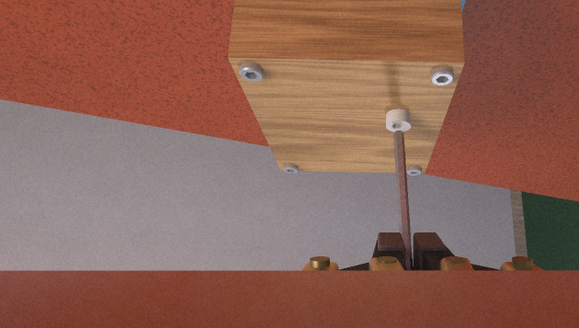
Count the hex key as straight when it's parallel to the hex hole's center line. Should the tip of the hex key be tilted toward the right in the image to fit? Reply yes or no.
yes
